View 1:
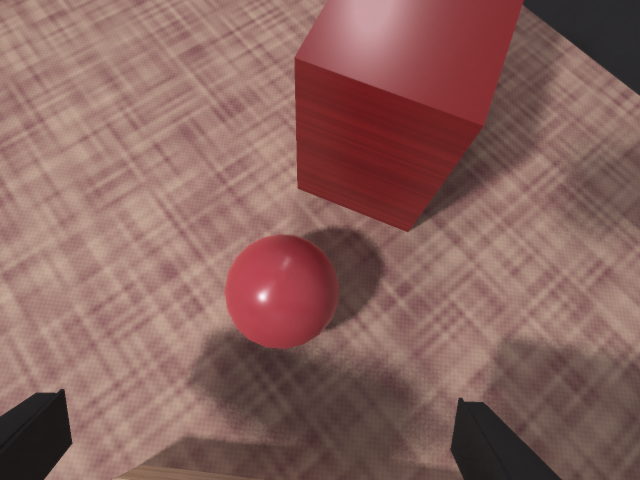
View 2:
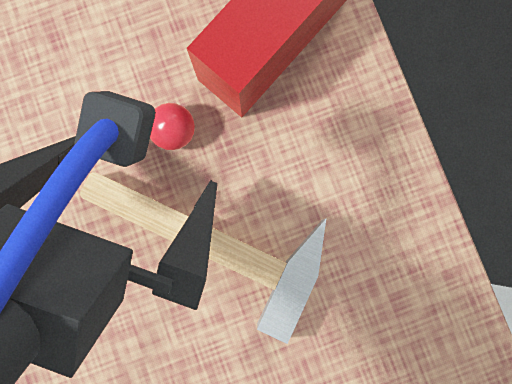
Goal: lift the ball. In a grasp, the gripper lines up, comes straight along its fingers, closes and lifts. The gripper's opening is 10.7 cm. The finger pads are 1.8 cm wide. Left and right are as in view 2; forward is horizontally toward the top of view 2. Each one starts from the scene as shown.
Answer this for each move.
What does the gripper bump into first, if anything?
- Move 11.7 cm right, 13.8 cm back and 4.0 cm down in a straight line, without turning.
The hammer
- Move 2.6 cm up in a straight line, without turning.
Nothing
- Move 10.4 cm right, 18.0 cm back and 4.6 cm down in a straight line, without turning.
The hammer
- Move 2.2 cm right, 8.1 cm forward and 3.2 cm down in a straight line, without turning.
The plastic block
